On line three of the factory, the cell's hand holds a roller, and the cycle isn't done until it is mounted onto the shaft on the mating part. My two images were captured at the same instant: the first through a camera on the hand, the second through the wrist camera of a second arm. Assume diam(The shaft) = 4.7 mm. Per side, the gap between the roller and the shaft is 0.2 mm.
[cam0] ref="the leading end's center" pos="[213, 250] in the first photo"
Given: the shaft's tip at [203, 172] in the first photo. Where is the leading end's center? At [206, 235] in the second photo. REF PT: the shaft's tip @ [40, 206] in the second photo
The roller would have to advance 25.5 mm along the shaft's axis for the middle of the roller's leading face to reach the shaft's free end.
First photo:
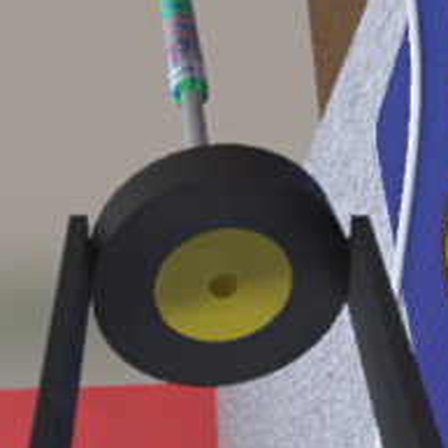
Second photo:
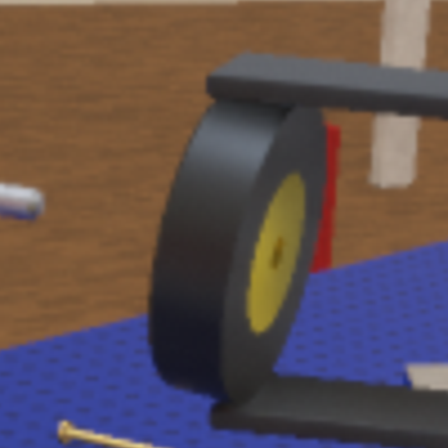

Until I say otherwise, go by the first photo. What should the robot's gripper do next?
Swing the roller's back end 4° to the left and 3° nearer to the camera, pivoting on its leading end. Shift the roller 1.8 mm nearer to the camera. Then slide it straight on.
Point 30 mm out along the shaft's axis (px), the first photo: [215, 255]
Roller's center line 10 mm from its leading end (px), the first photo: [223, 283]
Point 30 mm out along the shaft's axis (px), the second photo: [240, 237]
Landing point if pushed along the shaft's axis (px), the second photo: [35, 209]
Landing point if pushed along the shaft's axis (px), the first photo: [202, 180]
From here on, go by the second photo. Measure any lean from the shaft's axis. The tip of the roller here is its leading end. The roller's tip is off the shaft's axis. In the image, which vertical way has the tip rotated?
Up
